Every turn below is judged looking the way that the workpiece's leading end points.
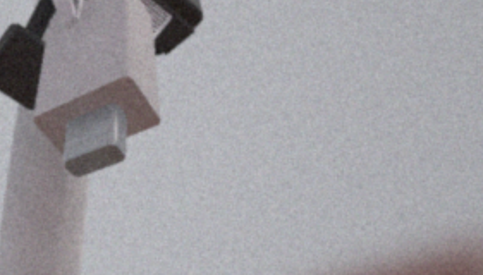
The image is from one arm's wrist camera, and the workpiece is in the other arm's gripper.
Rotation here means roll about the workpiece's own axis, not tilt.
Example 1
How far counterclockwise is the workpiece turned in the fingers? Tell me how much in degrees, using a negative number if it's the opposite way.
18

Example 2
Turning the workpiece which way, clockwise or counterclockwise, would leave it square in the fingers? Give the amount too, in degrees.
18° clockwise
